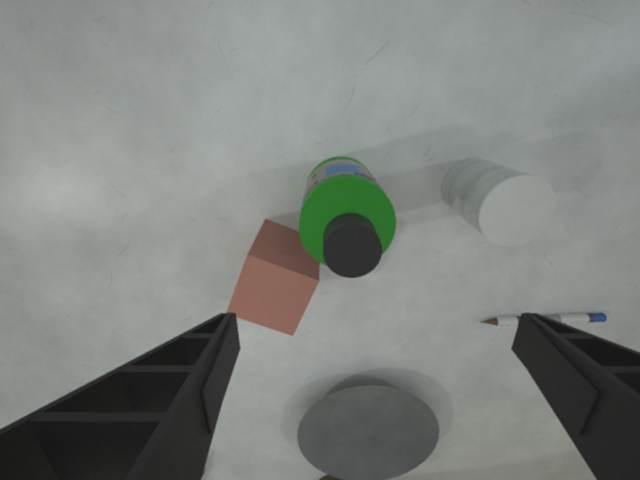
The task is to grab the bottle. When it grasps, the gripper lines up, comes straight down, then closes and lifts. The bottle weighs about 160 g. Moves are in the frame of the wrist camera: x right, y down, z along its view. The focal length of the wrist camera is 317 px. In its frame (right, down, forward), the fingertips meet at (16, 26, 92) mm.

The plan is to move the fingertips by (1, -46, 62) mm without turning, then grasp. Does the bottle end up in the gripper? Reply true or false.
false
